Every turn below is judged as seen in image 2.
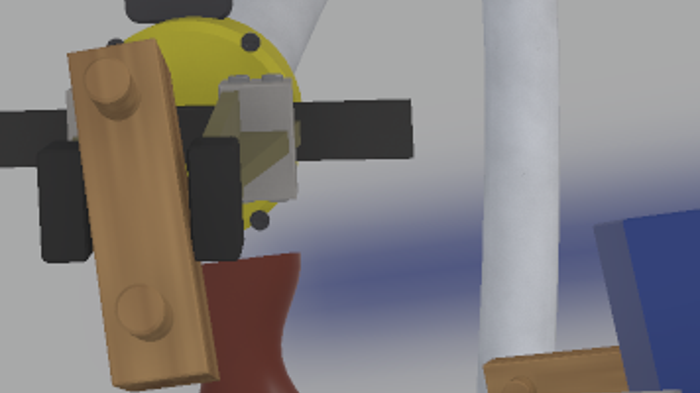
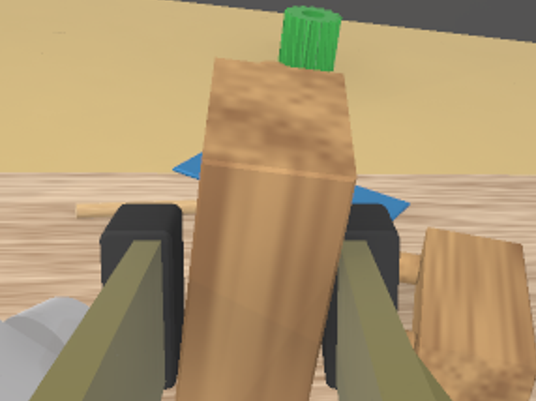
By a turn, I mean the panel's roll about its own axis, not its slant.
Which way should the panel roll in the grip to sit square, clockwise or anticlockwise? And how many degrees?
Anticlockwise, 8 deg
